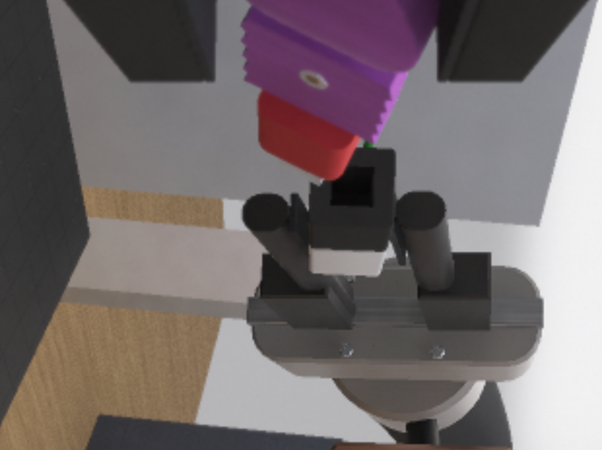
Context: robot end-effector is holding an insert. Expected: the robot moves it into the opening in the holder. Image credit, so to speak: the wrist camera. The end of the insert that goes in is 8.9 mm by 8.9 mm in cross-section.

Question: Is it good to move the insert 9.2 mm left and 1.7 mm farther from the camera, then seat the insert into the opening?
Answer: Not yet. That move goes the wrong way. Swing the insert's tail end 4 deg left and 4 deg farther from the camera, pivoting on its tip. Twist it 23 deg counterclockwise, as seen from its tail end. Shift the insert 9.2 mm right and 1.7 mm farther from the camera. Then guide it straight in.
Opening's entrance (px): x=352, y=186
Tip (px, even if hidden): x=309, y=157
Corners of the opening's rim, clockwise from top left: x=332, y=165, x=374, y=167, x=373, y=207, x=330, y=205
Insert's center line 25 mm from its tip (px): x=316, y=112
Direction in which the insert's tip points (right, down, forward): [-0.07, 0.19, 0.98]
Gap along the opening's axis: 20.0 mm
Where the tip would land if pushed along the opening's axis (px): x=310, y=191
